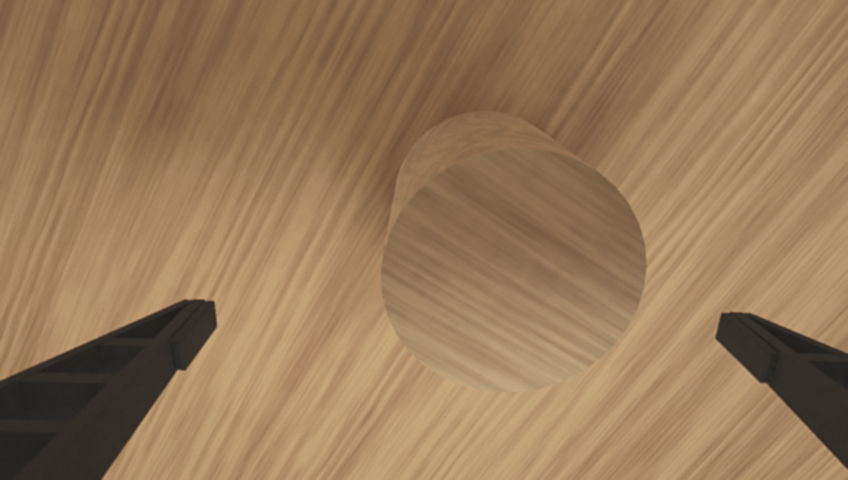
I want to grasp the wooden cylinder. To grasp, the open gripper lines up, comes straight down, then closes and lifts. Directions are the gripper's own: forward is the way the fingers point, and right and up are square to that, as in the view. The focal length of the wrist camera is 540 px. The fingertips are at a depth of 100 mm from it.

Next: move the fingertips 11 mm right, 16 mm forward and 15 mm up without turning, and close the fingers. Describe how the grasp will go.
It's held firmly, and lifts cleanly.

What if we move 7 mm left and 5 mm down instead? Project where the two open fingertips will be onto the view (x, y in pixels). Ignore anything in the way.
(181, 338) and (673, 349)

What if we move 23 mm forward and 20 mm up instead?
(245, 177) and (682, 188)

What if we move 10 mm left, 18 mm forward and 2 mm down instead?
(199, 279) and (625, 290)

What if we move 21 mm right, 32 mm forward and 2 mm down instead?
(352, 259) and (734, 268)
